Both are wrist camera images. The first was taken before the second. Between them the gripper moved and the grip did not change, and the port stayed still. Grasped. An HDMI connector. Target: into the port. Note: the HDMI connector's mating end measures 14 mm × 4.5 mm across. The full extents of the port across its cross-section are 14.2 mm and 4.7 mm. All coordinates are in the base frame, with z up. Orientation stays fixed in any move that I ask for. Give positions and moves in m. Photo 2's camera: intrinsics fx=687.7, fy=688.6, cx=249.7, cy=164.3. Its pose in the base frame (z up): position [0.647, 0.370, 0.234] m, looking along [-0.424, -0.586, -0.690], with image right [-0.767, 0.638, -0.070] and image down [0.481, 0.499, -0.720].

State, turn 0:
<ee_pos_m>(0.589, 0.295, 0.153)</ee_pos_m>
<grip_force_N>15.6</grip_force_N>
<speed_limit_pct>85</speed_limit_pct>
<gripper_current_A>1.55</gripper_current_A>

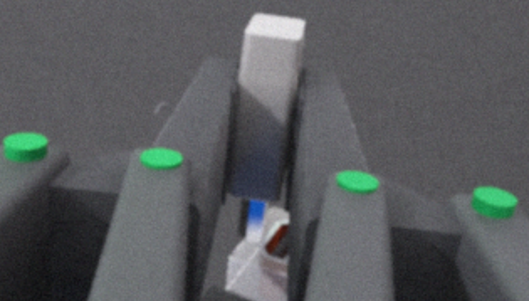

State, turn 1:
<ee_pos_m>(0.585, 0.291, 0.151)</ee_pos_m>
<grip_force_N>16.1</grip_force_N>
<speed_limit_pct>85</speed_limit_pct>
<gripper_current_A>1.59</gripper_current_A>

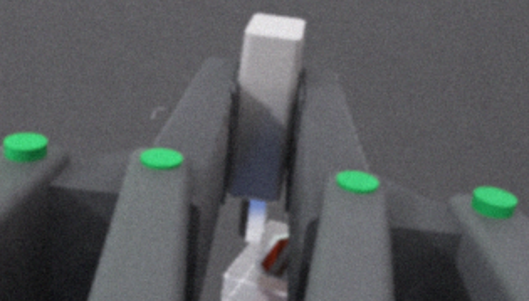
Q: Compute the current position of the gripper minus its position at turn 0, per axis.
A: (-0.004, -0.004, -0.002)

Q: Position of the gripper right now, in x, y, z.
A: (0.585, 0.291, 0.151)

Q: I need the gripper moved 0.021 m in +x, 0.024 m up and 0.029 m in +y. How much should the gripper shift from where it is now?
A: (0.021, 0.029, 0.024)
